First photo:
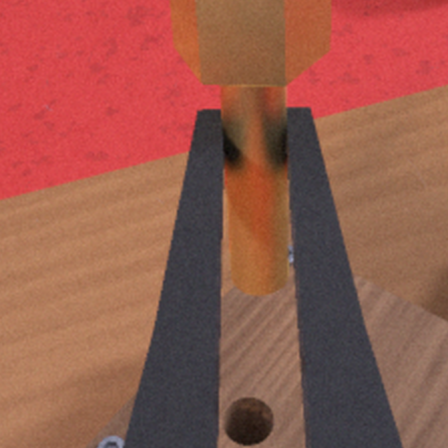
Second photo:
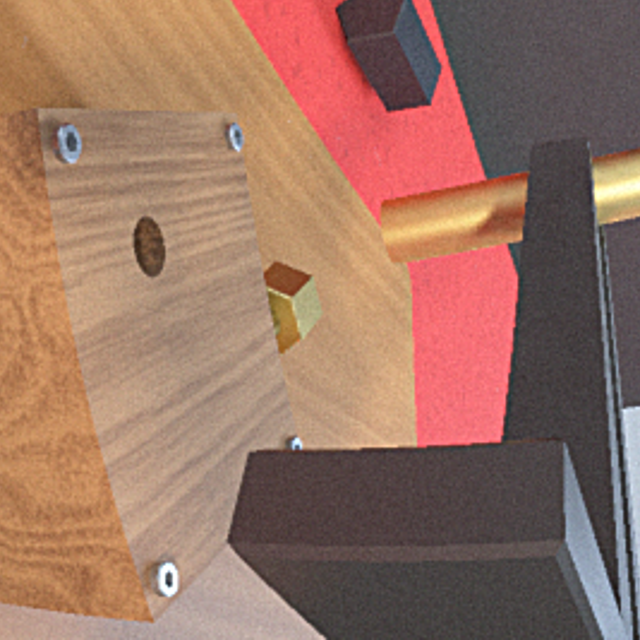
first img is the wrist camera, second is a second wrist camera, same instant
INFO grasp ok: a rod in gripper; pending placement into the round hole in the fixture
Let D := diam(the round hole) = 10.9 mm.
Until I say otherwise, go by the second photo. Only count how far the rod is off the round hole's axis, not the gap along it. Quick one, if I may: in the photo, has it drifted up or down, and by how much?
Down, 2.6 mm
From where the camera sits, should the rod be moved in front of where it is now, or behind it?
in front
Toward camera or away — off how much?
2.3 mm away from the camera.
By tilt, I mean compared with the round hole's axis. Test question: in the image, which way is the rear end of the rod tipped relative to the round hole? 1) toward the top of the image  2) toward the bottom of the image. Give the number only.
1
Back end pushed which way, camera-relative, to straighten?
Toward the camera.
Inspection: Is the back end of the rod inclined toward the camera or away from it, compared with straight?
The back end is inclined 3° away from the camera.
